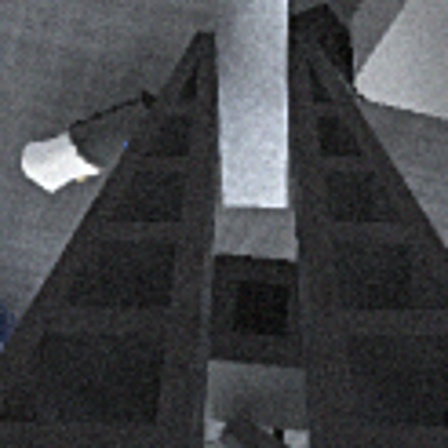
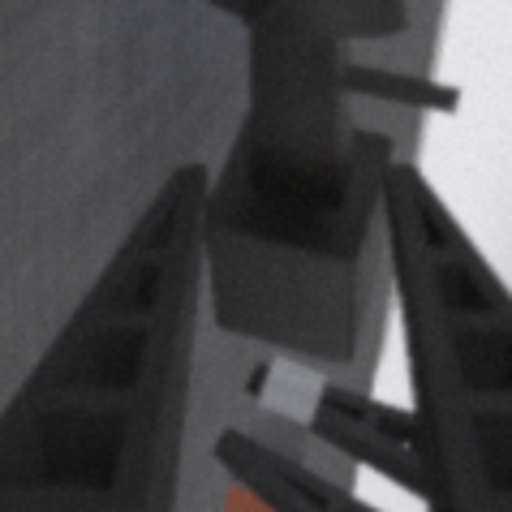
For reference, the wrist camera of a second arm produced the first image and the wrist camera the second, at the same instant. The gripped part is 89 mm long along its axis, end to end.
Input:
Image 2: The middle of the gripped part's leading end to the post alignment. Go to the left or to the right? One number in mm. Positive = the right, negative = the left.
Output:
2.8

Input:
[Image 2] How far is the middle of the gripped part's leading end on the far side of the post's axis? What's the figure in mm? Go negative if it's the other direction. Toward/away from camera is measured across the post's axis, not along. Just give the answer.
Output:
0.1

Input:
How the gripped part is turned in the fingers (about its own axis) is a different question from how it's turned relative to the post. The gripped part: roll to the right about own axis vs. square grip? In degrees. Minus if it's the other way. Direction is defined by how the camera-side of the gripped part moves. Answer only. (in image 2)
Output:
-17.8

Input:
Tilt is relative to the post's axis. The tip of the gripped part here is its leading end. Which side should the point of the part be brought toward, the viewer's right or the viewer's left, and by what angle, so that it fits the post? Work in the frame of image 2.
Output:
The viewer's left, 8.2°

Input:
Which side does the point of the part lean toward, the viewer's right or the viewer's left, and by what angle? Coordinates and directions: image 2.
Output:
The viewer's right, 8.2°

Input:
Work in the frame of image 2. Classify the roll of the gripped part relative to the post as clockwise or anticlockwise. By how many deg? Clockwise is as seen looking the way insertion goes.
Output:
2.1° anticlockwise

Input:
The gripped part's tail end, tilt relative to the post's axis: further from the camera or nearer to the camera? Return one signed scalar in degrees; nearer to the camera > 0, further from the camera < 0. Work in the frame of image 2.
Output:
-1.6

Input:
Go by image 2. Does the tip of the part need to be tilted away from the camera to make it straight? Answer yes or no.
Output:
yes
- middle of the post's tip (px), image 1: [256, 182]
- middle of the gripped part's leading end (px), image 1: [261, 308]
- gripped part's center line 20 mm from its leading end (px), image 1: [261, 366]
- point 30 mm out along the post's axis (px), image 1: [259, 322]
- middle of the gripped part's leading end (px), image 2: [301, 286]
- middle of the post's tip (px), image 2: [292, 389]
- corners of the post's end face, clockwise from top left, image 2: [276, 355], [326, 376], [309, 425], [257, 404]
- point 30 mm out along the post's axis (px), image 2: [322, 296]
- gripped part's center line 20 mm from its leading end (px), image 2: [300, 190]
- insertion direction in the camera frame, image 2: [-0.09, 0.64, 0.76]
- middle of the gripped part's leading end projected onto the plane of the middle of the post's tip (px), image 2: [274, 383]
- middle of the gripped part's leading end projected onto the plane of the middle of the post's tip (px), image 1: [258, 166]
